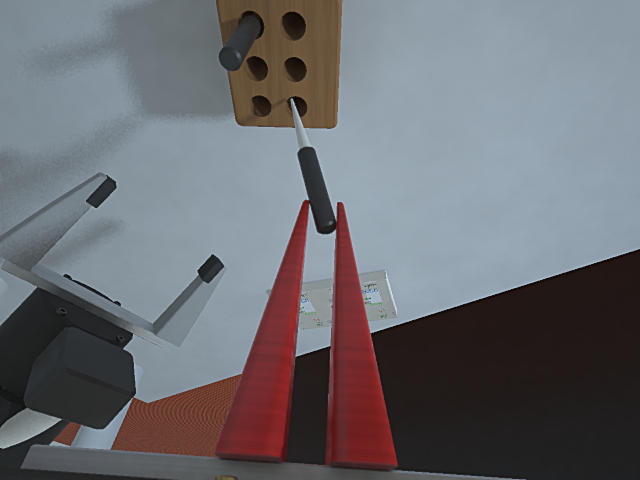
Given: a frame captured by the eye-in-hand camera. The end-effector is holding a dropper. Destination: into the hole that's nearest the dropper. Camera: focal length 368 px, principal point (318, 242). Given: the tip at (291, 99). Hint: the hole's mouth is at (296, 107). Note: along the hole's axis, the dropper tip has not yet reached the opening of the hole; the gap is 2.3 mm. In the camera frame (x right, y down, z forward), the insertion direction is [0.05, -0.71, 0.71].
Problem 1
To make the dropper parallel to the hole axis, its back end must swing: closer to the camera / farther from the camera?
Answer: Closer
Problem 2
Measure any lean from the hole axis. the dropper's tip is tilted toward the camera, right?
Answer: yes
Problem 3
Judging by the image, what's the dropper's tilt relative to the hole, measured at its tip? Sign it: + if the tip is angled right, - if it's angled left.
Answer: -18°
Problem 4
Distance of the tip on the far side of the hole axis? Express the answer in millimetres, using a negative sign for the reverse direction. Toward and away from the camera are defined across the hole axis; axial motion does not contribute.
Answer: -4.4
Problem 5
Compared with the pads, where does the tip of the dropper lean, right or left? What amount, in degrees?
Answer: Left, 16°
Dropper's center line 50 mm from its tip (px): (311, 172)
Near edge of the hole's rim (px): (298, 96)
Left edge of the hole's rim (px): (285, 104)
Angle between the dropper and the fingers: 17°
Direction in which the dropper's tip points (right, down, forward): [-0.21, -0.84, 0.51]
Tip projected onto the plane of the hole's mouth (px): (292, 97)
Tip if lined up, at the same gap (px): (295, 109)
